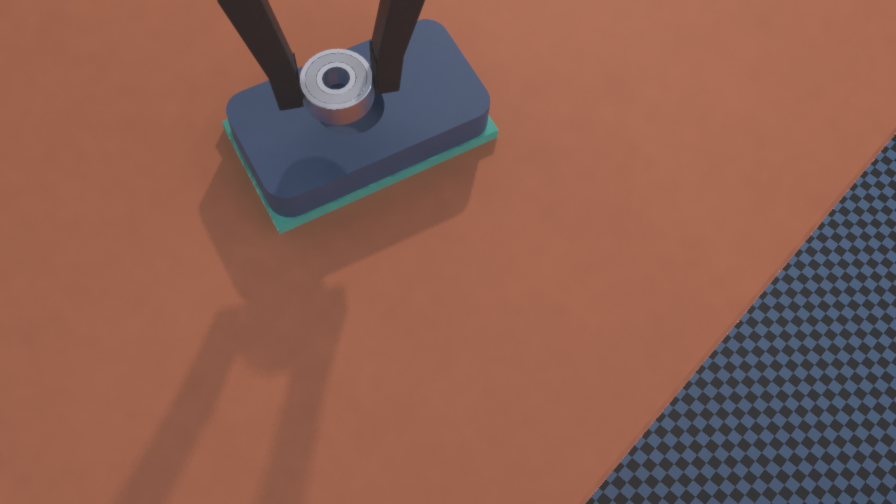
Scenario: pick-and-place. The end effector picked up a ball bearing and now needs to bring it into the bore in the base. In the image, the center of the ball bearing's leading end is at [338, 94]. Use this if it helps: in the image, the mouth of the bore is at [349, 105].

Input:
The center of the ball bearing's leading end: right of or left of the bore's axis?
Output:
left

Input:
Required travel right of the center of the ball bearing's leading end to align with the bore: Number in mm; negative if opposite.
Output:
4.4

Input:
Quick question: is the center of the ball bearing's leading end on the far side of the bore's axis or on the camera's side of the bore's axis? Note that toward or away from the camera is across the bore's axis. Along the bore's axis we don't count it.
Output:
camera's side

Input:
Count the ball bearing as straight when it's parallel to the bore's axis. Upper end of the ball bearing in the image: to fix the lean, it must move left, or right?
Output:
right

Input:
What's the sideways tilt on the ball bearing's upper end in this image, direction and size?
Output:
Left, 2.2°

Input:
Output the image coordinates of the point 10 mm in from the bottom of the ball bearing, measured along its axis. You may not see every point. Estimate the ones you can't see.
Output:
[336, 81]

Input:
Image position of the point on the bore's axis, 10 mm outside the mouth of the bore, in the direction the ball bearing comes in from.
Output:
[348, 92]

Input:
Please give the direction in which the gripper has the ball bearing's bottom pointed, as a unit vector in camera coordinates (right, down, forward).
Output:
[0.00, 0.43, 0.90]

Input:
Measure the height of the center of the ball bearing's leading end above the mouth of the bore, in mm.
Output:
21.2 mm

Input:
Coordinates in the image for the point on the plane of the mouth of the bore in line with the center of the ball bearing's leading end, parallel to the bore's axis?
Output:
[341, 121]
